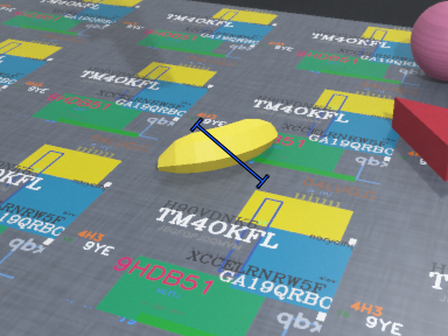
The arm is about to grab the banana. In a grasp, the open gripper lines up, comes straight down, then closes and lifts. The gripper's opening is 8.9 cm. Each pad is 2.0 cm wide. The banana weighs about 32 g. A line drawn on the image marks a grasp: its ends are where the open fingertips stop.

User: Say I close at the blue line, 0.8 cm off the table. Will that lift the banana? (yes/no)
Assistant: yes
